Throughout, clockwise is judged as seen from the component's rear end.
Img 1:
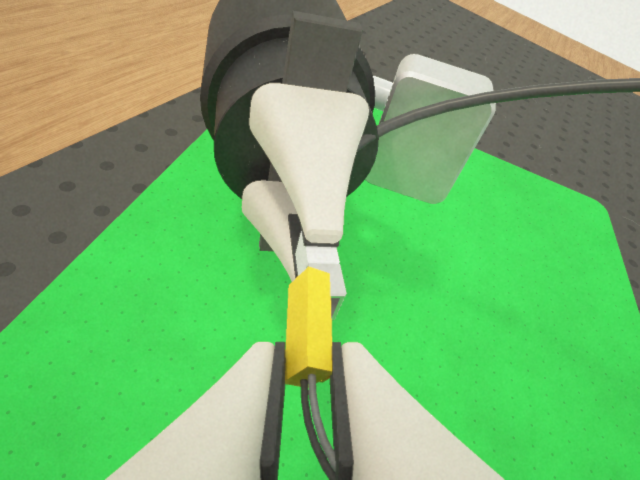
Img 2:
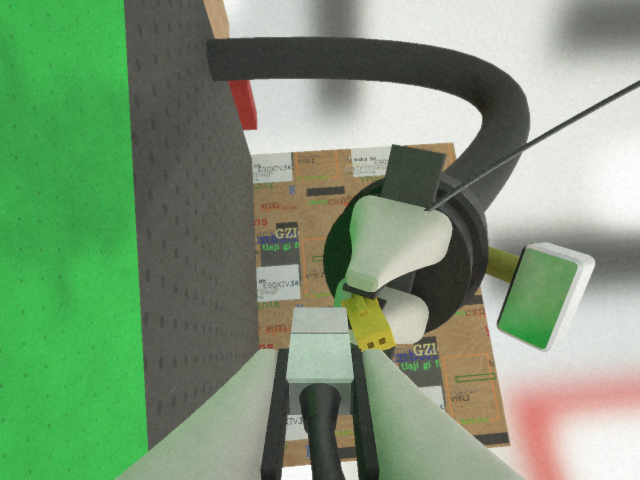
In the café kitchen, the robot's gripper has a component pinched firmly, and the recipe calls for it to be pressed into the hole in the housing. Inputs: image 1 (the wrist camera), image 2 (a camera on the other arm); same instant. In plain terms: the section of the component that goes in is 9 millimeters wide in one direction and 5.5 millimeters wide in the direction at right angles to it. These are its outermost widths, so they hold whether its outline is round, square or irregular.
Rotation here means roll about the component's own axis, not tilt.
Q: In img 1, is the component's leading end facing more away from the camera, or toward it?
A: Away
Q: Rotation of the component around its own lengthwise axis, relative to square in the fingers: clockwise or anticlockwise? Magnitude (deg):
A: Clockwise, 29 degrees
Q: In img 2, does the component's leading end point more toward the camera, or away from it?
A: Toward
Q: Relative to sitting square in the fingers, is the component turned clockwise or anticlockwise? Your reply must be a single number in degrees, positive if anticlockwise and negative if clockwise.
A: -29
